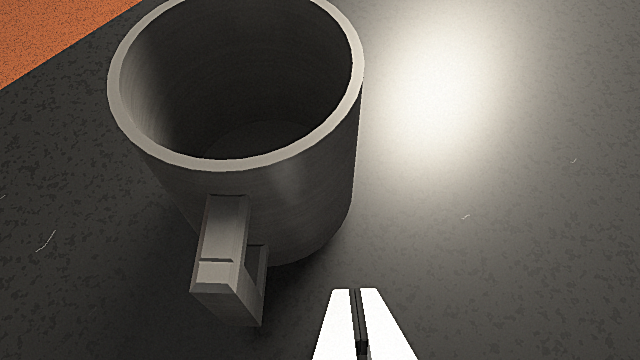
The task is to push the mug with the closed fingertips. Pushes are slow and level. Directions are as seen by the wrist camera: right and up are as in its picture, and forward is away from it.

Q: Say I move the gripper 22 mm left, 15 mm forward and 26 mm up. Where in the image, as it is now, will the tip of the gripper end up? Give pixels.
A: (295, 221)

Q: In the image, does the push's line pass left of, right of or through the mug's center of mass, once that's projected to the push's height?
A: Through it

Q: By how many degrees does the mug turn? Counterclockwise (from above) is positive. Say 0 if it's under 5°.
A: 0
